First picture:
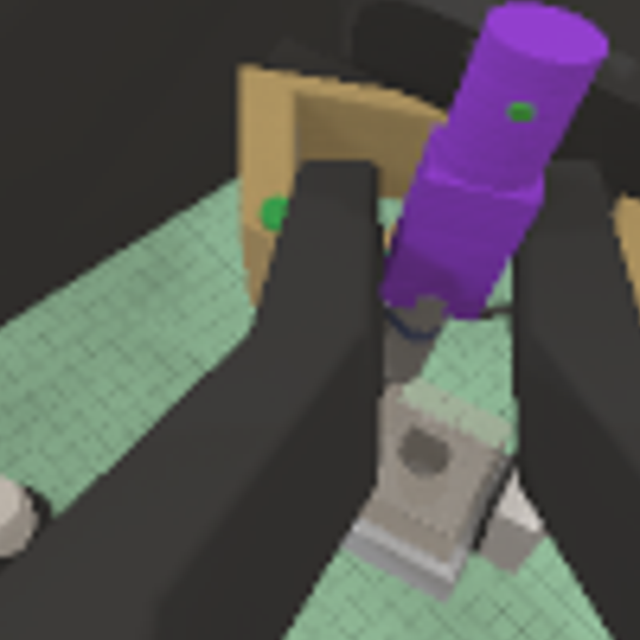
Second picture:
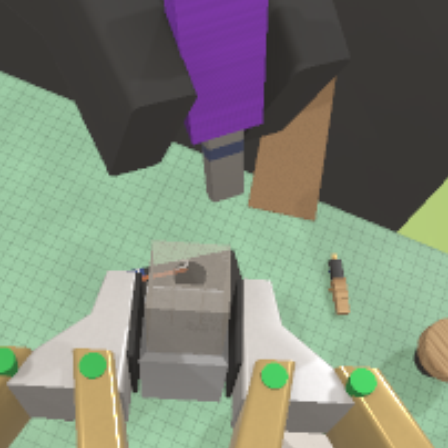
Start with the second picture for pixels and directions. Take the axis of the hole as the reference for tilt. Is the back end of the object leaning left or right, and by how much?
Left, 6°

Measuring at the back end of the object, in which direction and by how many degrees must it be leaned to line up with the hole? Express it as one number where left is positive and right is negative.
-6°

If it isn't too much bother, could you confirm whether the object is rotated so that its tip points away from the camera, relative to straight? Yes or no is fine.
Yes

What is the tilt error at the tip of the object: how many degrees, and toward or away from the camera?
10° away from the camera

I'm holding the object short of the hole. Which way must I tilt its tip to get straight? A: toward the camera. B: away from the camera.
A

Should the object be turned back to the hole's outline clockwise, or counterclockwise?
clockwise

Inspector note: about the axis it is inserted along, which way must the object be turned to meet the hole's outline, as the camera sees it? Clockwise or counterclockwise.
clockwise

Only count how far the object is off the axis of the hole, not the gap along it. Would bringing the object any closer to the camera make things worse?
Yes

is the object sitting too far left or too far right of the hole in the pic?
too far right

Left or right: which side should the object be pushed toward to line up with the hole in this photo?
left

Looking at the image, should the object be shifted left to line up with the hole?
Yes
